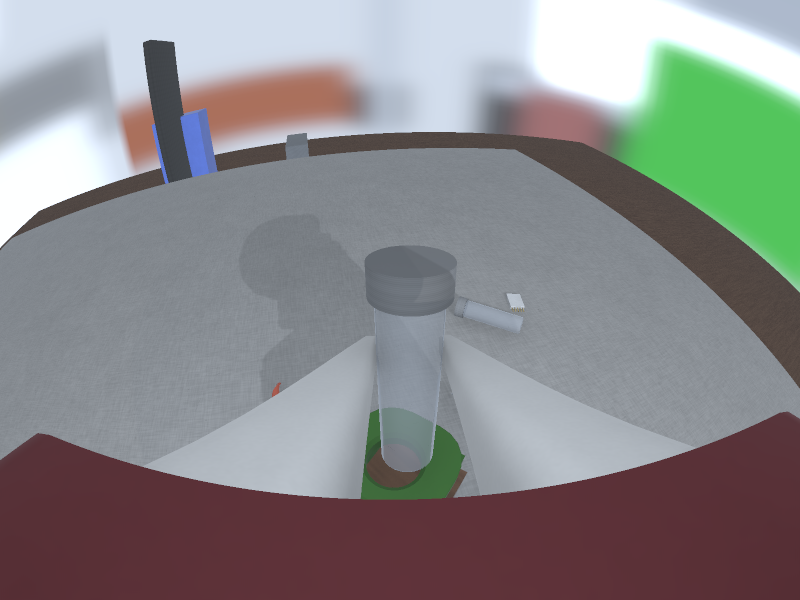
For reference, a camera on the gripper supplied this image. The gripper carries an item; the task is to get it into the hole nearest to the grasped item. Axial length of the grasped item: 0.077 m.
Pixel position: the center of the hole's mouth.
[393, 460]
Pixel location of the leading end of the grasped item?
[407, 453]
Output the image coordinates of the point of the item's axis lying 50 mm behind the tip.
[409, 346]
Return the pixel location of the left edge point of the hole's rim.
[365, 458]
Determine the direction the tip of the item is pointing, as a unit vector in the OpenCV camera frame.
[0.01, 0.88, 0.47]
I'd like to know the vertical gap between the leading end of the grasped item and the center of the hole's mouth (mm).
7.1 mm
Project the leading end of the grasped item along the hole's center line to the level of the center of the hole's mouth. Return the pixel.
[406, 460]
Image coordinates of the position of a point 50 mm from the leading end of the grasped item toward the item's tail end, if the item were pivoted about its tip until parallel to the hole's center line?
[415, 373]
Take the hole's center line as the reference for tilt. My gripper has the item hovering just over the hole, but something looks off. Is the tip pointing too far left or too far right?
Too far right.
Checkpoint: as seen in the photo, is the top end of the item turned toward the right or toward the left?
left
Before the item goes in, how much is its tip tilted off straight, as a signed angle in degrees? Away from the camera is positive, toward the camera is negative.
-12.3°
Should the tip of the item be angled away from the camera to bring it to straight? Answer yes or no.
yes
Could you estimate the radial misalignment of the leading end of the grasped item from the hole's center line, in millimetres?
5.0 mm
